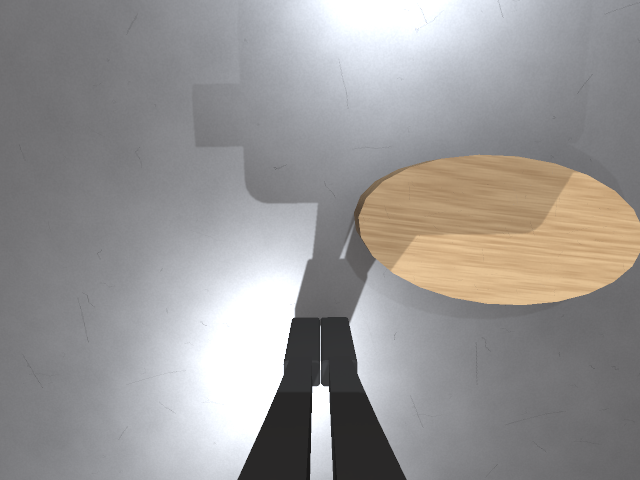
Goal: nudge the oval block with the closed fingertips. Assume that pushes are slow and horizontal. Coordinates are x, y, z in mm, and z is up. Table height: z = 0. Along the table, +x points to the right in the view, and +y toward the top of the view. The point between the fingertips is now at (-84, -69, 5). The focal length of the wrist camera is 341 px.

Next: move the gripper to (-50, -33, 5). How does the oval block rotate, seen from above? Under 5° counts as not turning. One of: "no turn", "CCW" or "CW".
CW

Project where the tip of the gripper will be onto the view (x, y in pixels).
(407, 241)
